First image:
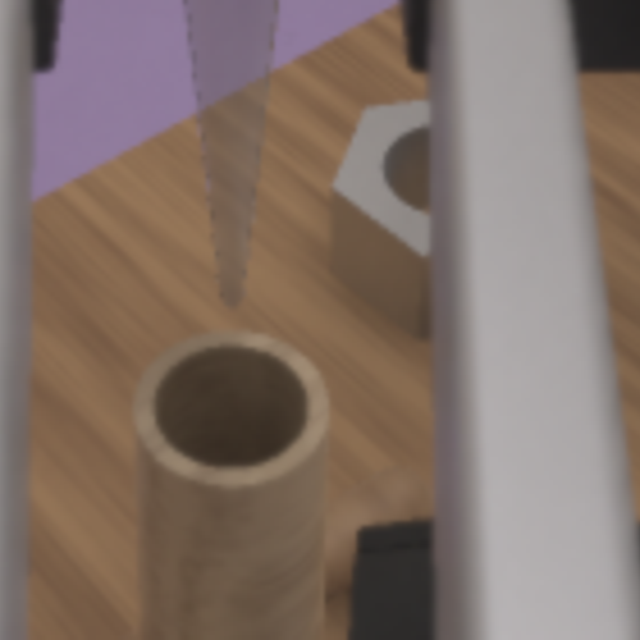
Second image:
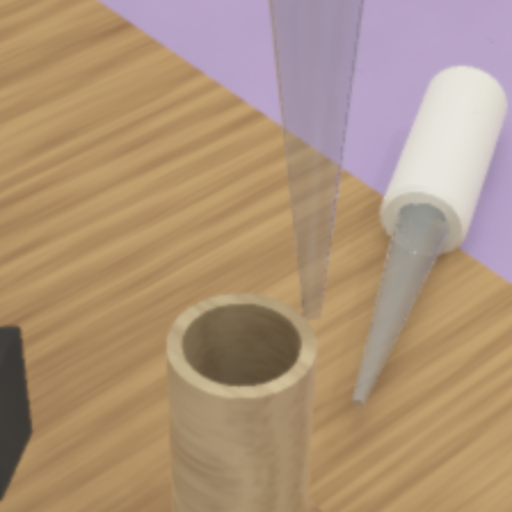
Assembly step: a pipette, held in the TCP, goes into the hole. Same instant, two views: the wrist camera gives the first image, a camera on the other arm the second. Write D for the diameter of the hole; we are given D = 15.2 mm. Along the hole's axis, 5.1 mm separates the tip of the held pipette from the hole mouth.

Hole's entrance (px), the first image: (231, 405)
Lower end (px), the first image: (231, 298)
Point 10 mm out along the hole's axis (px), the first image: (231, 328)
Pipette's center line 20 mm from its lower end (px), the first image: (231, 146)
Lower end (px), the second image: (312, 314)
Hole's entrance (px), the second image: (241, 344)
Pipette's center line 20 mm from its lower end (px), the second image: (313, 190)
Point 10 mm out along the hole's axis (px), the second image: (242, 286)
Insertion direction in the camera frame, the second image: [-0.08, 0.73, 0.68]
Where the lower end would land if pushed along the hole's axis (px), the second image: (310, 342)
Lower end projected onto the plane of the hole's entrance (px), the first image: (231, 336)

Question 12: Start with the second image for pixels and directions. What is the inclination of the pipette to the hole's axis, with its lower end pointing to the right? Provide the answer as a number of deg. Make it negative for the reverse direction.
2

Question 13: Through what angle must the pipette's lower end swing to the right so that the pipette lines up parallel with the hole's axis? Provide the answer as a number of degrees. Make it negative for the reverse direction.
-2

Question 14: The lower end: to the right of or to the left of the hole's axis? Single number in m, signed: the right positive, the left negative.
0.0087
